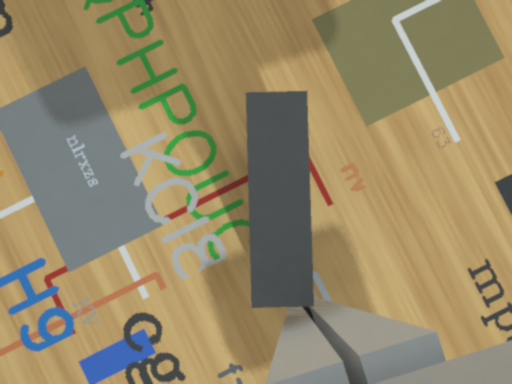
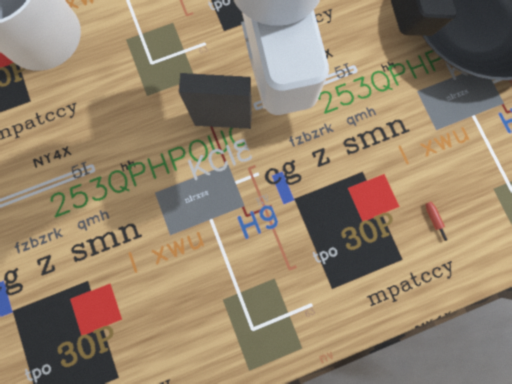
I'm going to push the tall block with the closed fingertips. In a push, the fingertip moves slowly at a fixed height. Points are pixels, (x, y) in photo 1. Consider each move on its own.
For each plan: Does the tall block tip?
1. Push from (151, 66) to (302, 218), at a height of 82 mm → Yes
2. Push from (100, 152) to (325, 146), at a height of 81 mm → Yes
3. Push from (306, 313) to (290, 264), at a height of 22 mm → No
